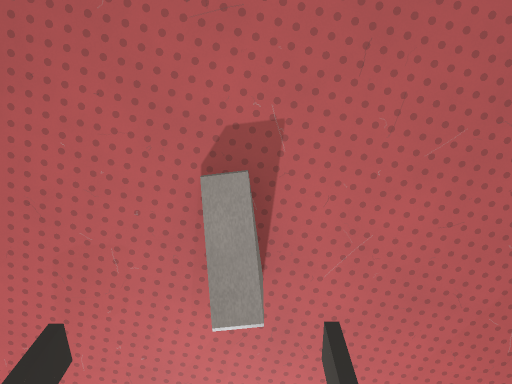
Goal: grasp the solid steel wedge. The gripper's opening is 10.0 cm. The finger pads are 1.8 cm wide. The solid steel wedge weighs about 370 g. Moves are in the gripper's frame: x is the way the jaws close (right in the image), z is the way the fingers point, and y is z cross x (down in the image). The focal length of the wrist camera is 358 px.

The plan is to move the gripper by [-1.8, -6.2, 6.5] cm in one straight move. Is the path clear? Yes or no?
Yes
